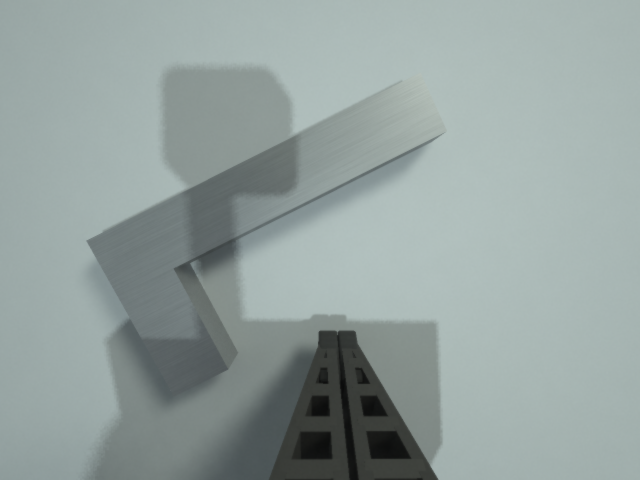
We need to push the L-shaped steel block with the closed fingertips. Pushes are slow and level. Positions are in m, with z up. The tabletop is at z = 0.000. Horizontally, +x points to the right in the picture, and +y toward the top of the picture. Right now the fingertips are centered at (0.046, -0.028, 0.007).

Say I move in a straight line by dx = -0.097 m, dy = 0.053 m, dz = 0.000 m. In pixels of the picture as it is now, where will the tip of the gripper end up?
(83, 212)

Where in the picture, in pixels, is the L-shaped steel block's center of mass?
(248, 222)

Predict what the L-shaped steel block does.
It slides, and turns clockwise by about 40° (seen from above).
